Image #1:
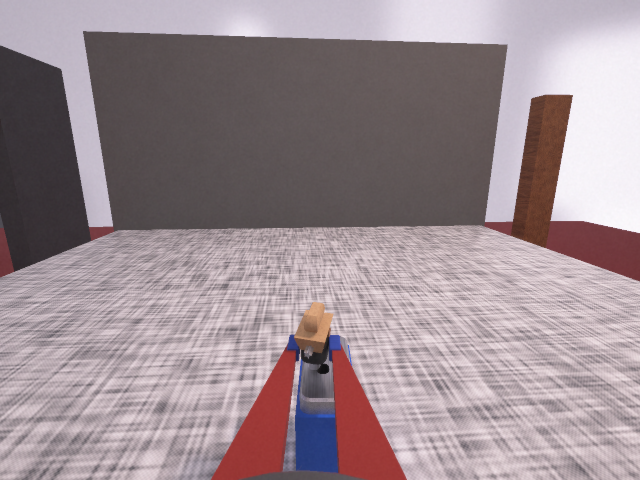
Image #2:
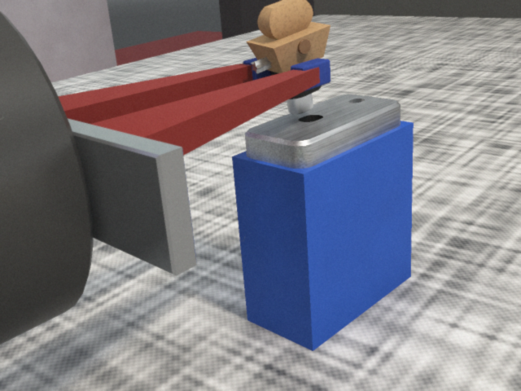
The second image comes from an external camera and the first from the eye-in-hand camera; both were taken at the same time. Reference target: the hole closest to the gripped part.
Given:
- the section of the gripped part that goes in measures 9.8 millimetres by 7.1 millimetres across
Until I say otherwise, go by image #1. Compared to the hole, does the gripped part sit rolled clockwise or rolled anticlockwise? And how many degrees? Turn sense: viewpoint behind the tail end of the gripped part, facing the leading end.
clockwise, 13 deg

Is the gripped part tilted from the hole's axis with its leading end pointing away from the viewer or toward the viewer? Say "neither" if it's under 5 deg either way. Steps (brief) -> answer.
If it were straight, the gripped part would be seen about 55° from end-on
It's seen about 45° from end-on
Its tail end leans 55 - 45 = 10° toward the viewer, so its leading end points away from the viewer
=> away

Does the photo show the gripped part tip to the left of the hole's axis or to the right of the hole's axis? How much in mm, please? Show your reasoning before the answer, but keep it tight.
Leading end at (314, 364), hole at (322, 368)
Gap along the axis ≈ 2.6 mm
Pushed straight in, it lands at (314, 367)
Its miss has a component of 8.3 px to the left
Scale that way ≈ 1.72 px/mm
Offset = 8.3 / 1.72 = 4.8 mm
=> left, 4.8 mm

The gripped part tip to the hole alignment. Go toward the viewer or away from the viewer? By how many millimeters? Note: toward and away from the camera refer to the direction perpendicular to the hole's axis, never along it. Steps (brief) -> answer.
Image #1: leading end at (314, 364), hole at (322, 368)
Image #2: leading end at (301, 109), hole at (310, 118)
Let g be the gap along the axis, d the offset away from image #1's camera, and s the offset to the right in image #1
s ≈ -4.8 mm
In image #1 it looks 2.5 mm out along the axis: 0.81 g + 0.58 d + 0.01 s = 2.5
In image #2 it looks -3.3 mm across the axis (right is positive): 0.64 d + 0.77 s = -3.3
Solving: g = 2.7 mm, d = 0.6 mm
=> toward, 0.6 mm

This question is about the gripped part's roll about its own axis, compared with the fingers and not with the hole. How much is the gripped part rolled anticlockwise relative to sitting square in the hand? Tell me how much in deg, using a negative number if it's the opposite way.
-13

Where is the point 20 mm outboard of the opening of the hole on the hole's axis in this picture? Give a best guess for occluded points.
(323, 337)

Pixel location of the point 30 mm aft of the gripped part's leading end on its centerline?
(314, 322)

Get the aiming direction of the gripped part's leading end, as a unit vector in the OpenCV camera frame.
[-0.01, 0.91, 0.41]

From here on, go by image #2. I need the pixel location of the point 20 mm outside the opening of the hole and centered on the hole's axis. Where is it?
(308, 62)

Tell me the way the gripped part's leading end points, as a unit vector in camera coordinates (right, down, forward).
[0.19, 0.85, 0.49]

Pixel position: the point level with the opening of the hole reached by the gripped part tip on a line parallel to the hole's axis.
(301, 116)

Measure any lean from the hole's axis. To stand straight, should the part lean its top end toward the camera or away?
away
